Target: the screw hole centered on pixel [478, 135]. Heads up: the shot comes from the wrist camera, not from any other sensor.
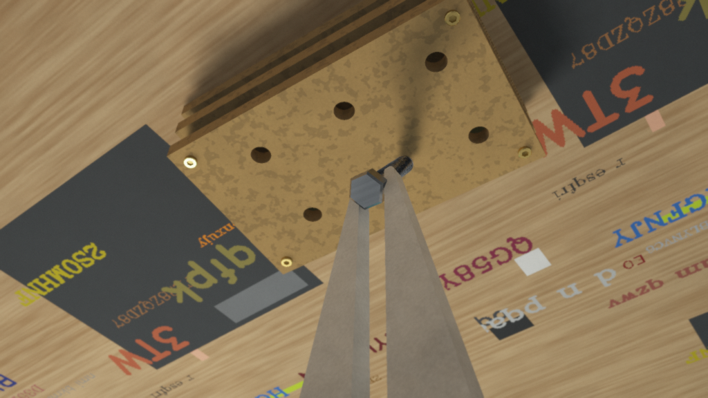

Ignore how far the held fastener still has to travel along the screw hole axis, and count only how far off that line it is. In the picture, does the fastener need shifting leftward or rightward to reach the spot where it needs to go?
It needs shifting rightward.
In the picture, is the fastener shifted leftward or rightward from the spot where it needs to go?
It's shifted leftward.
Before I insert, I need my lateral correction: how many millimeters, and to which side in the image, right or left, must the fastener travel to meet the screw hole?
25.1 mm, right
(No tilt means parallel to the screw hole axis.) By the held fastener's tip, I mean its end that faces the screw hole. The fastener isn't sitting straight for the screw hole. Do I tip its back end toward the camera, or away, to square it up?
Away
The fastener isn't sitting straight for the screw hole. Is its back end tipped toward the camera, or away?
Toward
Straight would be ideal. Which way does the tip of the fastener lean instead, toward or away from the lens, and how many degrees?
Away from the lens, 30°
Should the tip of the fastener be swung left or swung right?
It should be swung left.
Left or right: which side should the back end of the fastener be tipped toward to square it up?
Right
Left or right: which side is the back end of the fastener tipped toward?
Left
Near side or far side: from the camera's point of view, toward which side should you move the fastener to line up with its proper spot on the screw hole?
Near side
